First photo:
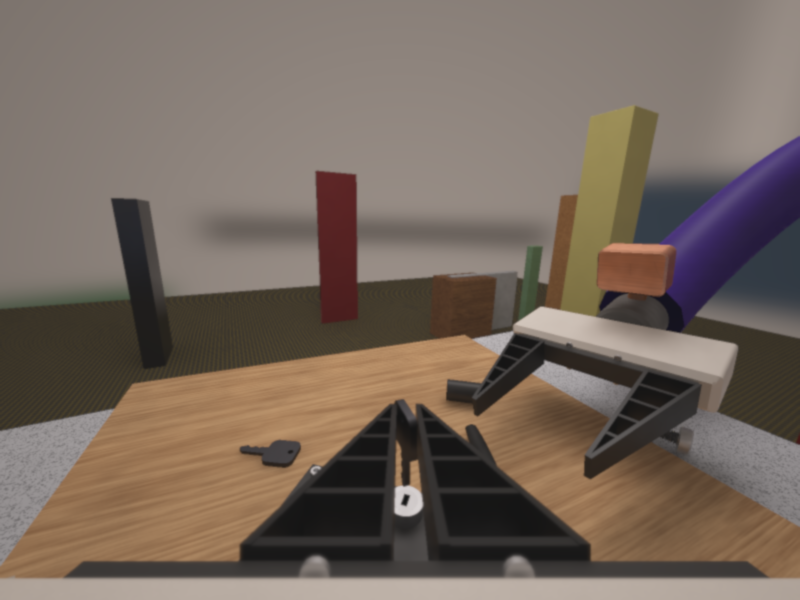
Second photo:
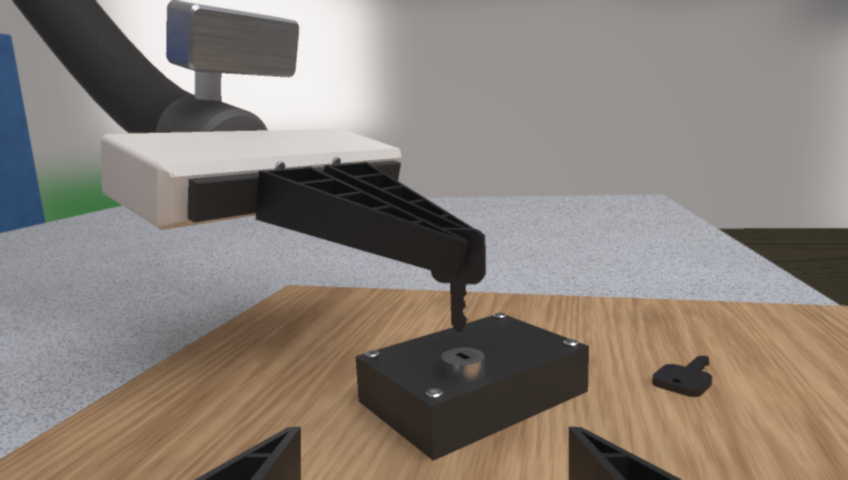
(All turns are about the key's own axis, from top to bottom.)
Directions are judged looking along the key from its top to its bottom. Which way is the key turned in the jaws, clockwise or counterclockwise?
Counterclockwise
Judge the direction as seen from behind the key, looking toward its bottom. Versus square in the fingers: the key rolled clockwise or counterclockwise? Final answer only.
Counterclockwise
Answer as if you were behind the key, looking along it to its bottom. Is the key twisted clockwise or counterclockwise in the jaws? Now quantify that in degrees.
19 deg counterclockwise
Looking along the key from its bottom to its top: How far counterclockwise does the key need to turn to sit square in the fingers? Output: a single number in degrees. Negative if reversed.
19
